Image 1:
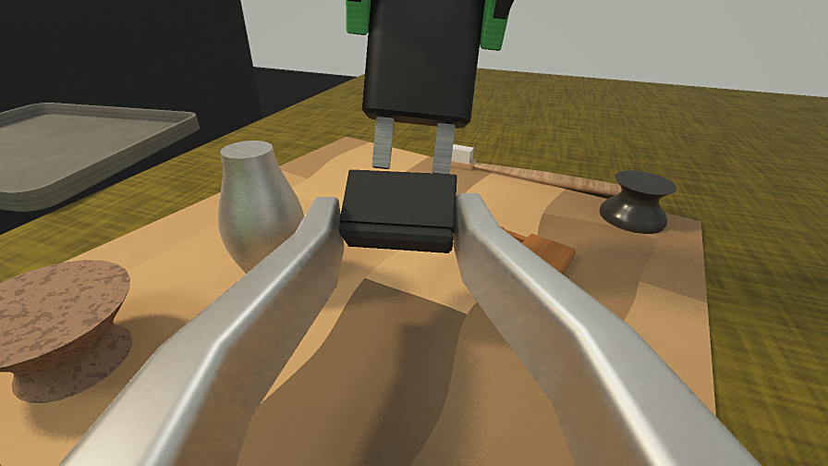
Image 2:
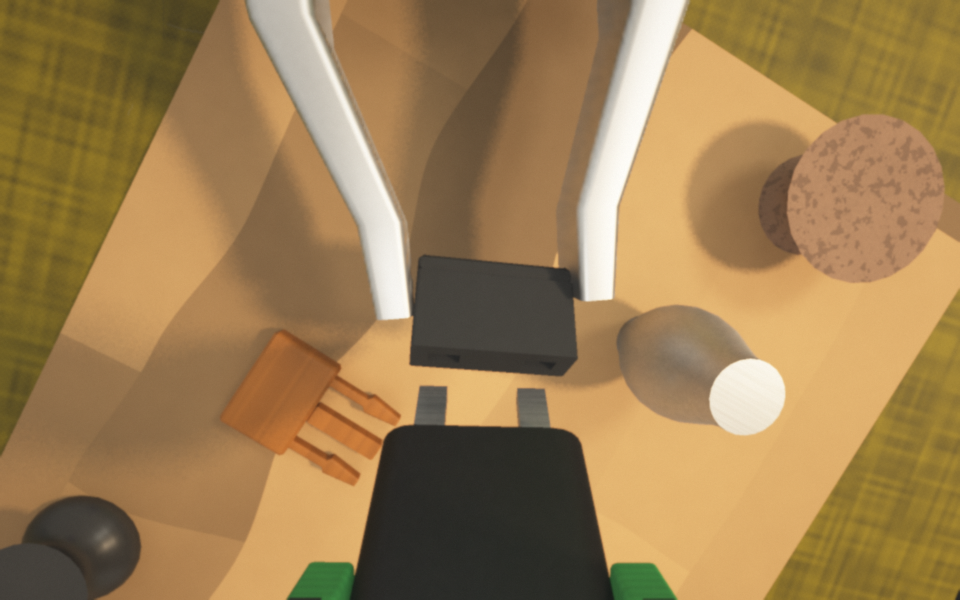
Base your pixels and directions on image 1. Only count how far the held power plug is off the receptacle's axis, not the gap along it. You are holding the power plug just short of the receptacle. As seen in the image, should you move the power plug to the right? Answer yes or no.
No
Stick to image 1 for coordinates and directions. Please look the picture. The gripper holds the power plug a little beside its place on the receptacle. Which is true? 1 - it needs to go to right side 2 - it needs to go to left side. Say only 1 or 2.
2
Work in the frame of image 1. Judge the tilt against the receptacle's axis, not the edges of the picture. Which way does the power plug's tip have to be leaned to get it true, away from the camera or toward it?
Toward
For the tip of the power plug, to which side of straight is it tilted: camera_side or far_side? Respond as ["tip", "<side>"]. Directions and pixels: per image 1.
["tip", "far_side"]
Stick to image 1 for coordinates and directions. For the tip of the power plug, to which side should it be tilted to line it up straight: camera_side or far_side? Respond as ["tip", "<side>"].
["tip", "camera_side"]
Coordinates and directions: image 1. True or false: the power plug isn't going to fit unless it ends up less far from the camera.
True
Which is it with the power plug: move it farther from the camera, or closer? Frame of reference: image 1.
Move it closer to the camera, 3.2 mm.
